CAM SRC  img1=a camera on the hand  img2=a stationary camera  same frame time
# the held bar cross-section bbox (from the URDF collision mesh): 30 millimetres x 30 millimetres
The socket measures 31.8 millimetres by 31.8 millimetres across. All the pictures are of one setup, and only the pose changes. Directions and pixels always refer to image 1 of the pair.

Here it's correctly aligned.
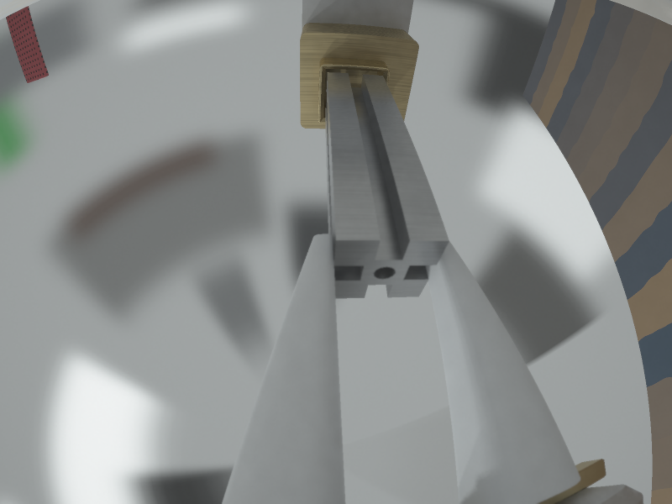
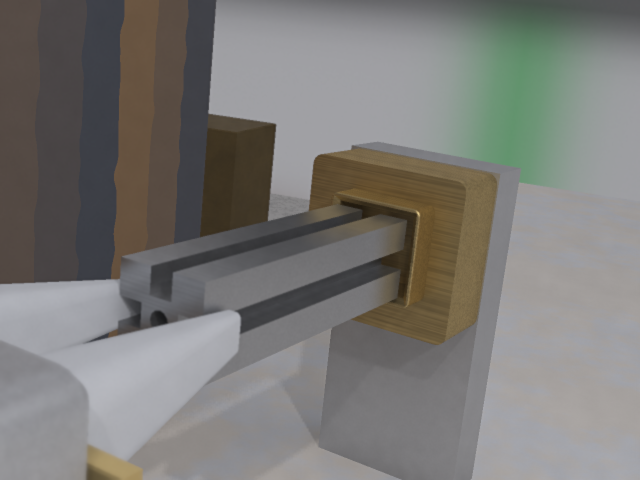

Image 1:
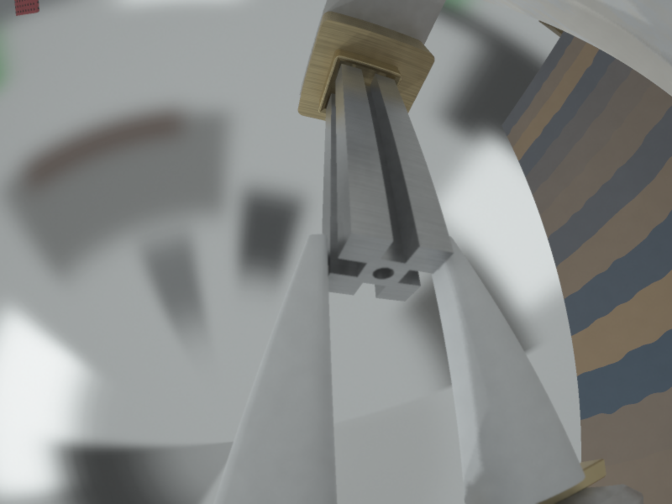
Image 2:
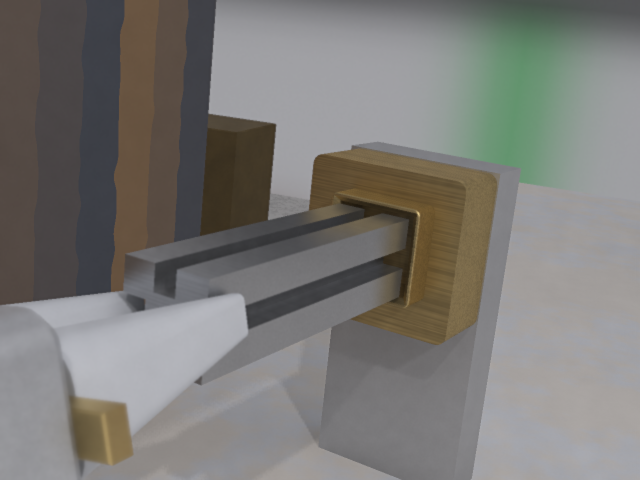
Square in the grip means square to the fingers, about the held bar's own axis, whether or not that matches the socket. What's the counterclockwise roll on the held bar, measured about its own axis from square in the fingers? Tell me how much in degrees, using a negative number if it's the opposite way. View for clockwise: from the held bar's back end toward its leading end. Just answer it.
-13

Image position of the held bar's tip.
(359, 94)

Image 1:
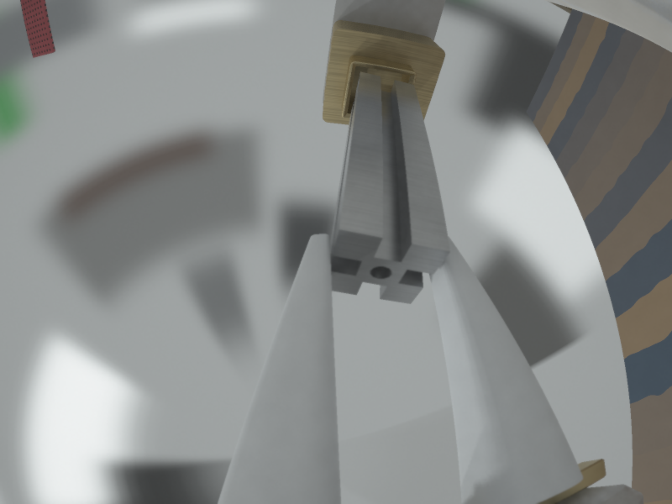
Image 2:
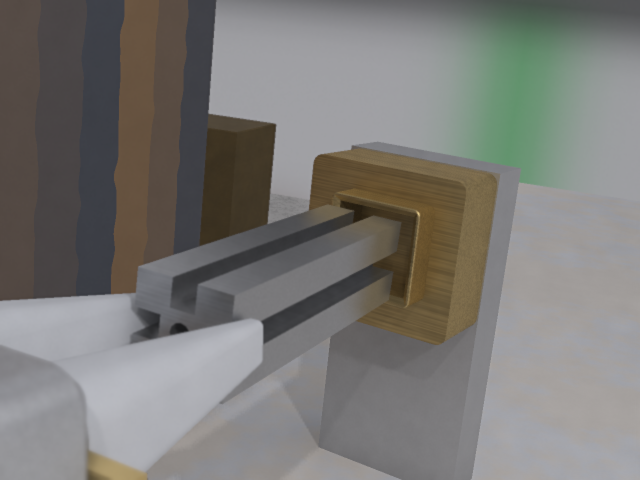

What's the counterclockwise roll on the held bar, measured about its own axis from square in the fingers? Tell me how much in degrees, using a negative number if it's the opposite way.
-6

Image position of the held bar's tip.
(381, 101)

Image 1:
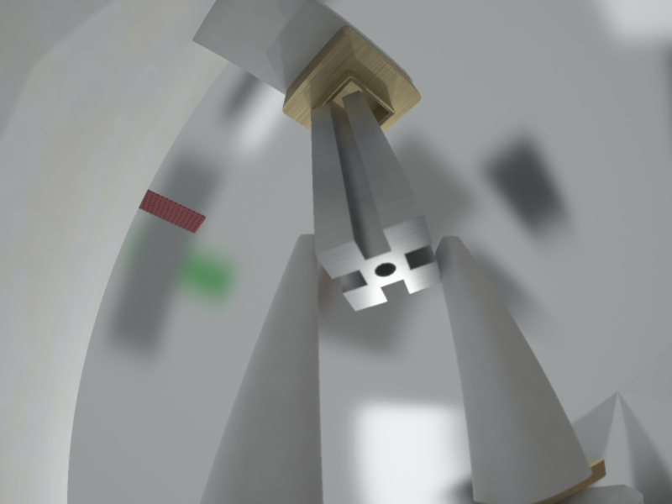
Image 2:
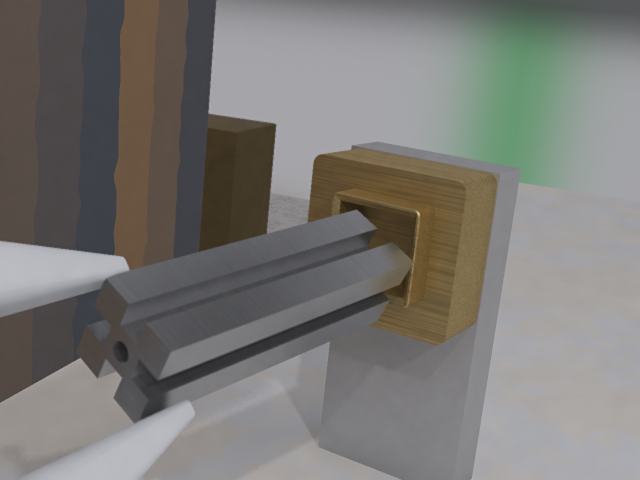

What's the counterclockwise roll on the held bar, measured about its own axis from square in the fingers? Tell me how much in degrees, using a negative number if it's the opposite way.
27

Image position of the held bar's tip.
(345, 121)
